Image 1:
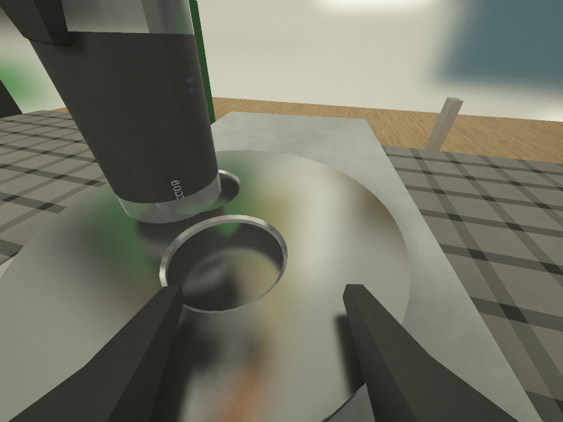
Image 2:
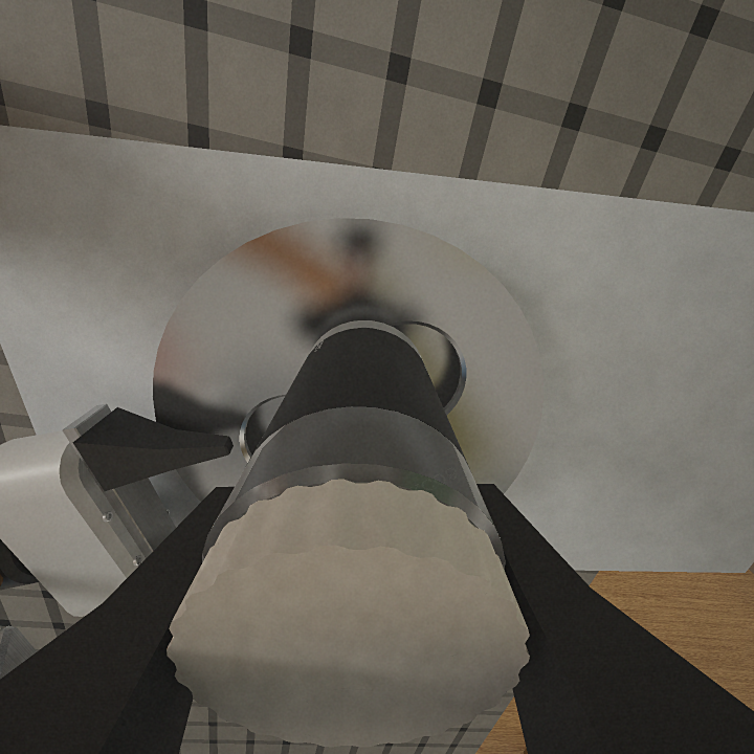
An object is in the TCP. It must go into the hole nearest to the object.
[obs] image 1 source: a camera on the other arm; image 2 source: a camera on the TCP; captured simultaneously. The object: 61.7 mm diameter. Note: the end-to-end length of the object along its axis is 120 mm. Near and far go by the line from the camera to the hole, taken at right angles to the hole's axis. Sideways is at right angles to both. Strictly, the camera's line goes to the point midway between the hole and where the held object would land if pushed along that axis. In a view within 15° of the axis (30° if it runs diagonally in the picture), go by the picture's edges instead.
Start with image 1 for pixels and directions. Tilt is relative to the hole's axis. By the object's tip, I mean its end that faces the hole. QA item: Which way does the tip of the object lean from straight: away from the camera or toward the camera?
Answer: The tip leans 2° away from the camera.

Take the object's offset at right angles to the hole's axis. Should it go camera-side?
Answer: No.

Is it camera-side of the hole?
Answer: Yes.

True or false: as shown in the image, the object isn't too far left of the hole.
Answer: False

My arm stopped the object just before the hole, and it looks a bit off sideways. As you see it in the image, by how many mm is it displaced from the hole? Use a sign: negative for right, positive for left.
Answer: +17 mm

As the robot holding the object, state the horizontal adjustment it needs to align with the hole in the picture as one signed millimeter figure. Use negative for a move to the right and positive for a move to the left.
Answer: -17 mm
